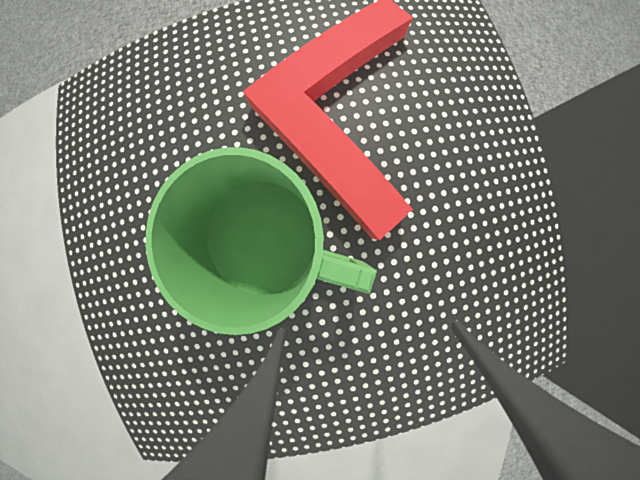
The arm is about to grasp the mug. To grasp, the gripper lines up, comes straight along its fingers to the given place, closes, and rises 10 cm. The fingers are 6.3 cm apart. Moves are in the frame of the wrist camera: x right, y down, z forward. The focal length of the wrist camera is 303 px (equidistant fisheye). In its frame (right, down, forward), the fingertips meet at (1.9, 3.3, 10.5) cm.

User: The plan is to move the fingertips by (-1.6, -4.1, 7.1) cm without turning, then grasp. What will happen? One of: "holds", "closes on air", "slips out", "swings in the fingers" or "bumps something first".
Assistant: holds

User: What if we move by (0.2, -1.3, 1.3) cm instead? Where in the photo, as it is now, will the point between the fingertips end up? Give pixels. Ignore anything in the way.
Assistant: (372, 290)

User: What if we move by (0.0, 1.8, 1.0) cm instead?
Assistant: (366, 364)

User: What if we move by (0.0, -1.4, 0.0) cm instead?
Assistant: (373, 294)

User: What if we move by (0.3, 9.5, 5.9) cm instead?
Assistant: (354, 439)

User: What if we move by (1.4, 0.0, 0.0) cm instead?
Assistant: (408, 329)

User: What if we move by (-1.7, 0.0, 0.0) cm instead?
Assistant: (326, 332)

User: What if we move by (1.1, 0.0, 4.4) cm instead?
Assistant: (379, 305)
